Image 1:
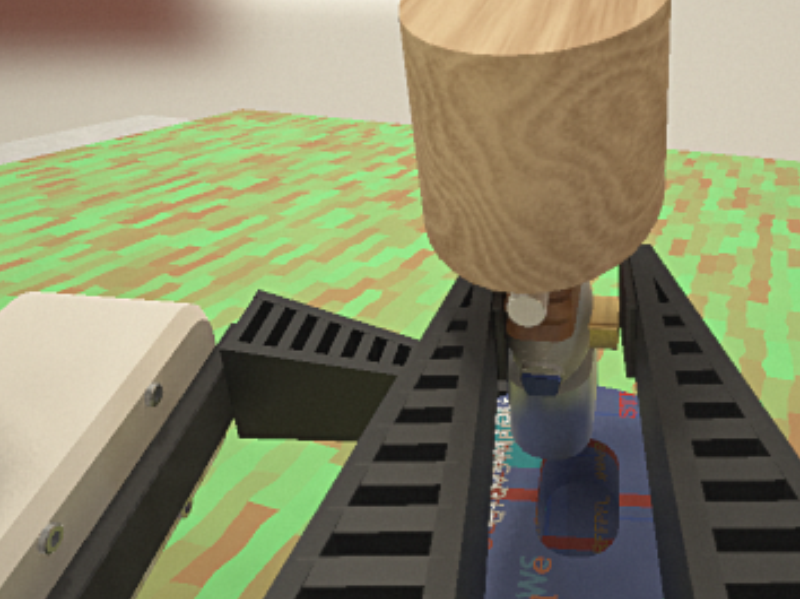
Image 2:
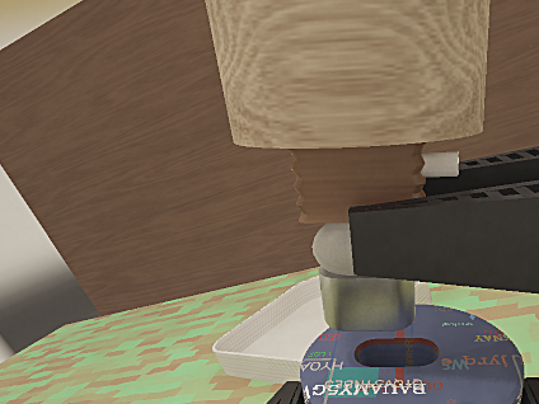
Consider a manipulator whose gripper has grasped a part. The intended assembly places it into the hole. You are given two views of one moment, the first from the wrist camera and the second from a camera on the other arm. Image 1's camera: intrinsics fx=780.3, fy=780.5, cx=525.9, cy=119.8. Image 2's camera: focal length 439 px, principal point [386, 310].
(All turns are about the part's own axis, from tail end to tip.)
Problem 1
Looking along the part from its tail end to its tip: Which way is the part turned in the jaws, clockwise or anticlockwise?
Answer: Clockwise
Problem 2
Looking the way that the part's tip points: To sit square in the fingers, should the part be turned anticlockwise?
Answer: Yes
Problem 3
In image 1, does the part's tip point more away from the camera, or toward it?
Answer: Away
